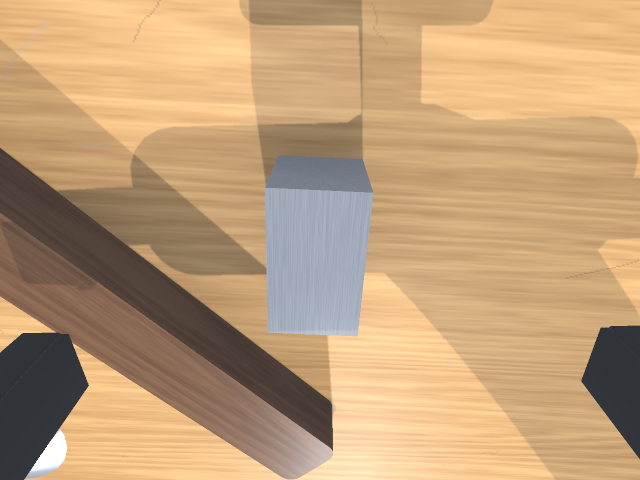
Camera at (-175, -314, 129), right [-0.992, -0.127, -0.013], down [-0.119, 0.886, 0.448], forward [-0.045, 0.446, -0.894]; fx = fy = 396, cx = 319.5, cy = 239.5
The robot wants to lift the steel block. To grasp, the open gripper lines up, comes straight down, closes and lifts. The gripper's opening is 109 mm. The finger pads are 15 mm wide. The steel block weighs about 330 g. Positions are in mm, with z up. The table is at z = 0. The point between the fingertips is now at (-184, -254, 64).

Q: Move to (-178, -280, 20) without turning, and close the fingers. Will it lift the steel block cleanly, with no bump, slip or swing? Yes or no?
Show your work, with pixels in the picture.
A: Open fingertips: (129, 177) and (512, 169)
Their height above the table: 20 mm
Way in: clear.
The fingers overlap it by 13 mm from their tips.
Width at the pads: 27 mm
Once gripped, the pads press on it head-on.
Weight: about 330 g
Center of mass: (316, 243), 22 mm horizontally from the middle of where it's gripped
The pads can hold that.
Answer: Yes

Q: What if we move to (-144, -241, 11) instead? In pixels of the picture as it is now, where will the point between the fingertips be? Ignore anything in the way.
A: (207, 263)

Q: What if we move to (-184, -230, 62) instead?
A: (317, 425)

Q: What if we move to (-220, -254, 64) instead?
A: (494, 374)

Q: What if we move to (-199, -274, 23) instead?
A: (389, 208)
